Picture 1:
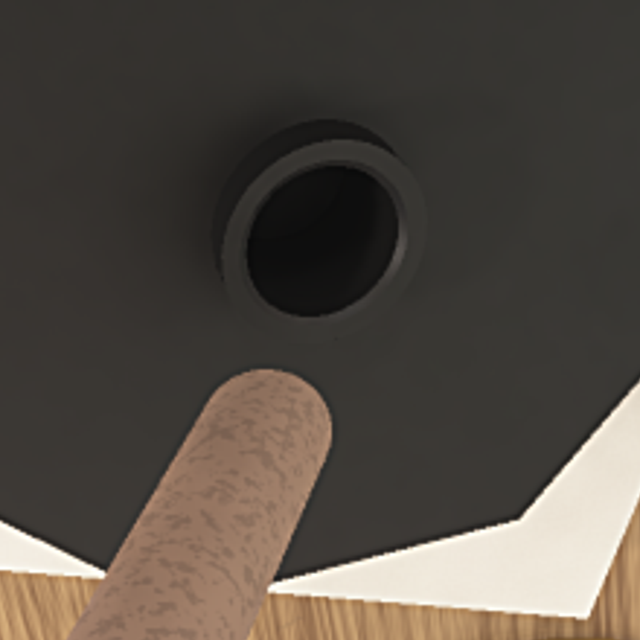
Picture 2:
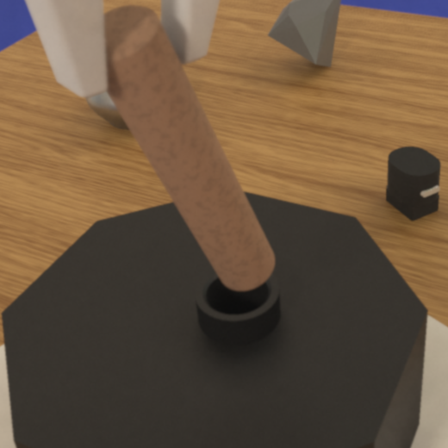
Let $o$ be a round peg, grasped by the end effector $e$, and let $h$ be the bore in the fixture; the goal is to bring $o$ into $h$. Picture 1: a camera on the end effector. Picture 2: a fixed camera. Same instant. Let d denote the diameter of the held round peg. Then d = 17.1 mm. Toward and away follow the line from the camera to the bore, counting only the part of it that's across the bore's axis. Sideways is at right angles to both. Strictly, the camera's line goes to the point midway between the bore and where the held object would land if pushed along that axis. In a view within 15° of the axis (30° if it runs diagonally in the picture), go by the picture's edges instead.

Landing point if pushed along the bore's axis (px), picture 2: (253, 328)
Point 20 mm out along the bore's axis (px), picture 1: (352, 294)

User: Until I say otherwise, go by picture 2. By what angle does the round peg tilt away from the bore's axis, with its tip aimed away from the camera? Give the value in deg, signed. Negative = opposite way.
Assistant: 15

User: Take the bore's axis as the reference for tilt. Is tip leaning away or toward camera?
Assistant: away
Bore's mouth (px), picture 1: (323, 245)
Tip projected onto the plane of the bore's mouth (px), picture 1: (240, 359)
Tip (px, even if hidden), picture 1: (267, 427)
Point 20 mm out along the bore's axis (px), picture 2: (232, 242)
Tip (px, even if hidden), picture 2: (248, 267)

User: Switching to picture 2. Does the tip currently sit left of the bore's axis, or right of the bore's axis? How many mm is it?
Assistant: Right, 4.0 mm
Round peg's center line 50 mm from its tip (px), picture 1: (174, 609)

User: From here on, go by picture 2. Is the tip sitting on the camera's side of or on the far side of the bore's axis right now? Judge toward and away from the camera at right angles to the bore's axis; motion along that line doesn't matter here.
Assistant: Camera's side

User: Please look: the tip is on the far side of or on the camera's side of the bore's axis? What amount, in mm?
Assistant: Camera's side, 18.0 mm
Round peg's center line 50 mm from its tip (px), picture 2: (188, 159)
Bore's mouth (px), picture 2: (237, 290)

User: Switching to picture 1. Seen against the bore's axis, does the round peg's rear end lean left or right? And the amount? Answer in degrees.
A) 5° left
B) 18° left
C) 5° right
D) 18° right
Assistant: B

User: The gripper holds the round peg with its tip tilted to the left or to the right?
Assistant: The tip is tilted to the right.
